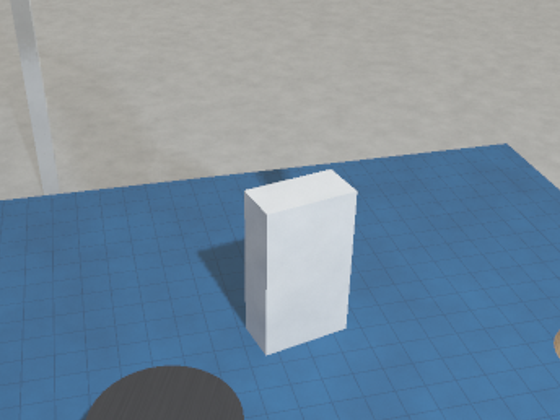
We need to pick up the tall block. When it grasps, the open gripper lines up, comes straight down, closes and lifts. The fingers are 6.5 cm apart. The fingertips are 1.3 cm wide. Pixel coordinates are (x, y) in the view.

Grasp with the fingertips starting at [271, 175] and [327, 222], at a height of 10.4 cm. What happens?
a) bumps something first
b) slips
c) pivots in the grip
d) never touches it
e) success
e
